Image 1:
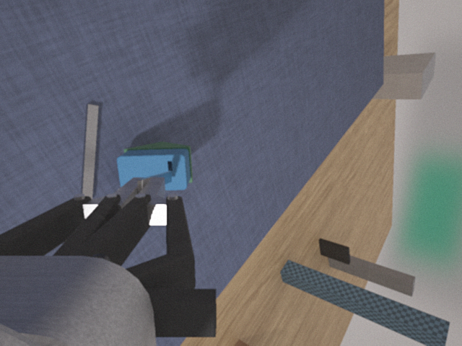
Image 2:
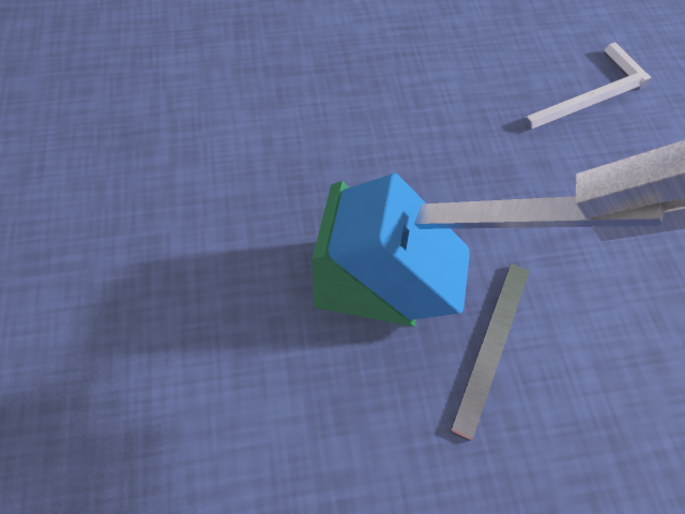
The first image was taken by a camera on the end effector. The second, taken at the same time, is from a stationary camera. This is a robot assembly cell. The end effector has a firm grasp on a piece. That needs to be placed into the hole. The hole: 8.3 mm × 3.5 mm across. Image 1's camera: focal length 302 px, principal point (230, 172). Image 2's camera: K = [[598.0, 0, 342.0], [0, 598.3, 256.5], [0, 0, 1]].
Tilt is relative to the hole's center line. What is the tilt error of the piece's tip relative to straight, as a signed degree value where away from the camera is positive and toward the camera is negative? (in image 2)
+8°

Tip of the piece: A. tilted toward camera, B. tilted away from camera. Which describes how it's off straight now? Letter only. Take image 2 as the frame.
B

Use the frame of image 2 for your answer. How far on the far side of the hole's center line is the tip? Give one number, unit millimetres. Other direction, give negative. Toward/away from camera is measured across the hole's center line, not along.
4.3

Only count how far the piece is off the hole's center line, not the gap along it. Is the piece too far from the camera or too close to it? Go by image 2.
Too far from the camera, by 4.3 mm.

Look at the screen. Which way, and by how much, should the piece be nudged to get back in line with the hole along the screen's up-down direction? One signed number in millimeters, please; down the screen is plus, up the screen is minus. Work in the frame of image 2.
+5.7 mm

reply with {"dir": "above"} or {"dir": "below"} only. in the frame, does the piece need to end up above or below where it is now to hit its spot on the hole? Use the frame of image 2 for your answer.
{"dir": "below"}

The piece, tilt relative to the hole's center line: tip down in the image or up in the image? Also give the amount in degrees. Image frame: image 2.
10° up

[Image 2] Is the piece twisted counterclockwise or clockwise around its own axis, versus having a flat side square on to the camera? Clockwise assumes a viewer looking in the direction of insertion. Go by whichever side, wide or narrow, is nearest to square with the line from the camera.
Clockwise
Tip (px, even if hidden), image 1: (170, 176)
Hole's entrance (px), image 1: (170, 166)
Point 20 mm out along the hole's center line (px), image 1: (164, 173)
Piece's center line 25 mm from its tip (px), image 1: (162, 179)
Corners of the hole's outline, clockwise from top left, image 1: (167, 161), (171, 160), (172, 171), (168, 171)
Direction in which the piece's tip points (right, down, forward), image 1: [0.02, -0.06, 1.00]
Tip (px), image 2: (419, 216)
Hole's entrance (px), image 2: (404, 237)
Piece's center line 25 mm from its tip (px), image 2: (484, 214)
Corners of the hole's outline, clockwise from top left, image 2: (403, 224), (409, 230), (406, 251), (400, 245)
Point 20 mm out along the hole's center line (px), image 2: (457, 225)
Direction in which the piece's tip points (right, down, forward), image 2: [-0.71, -0.02, 0.71]
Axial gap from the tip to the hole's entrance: 4.7 mm
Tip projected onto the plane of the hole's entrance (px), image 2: (407, 219)
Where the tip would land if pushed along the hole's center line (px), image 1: (171, 174)
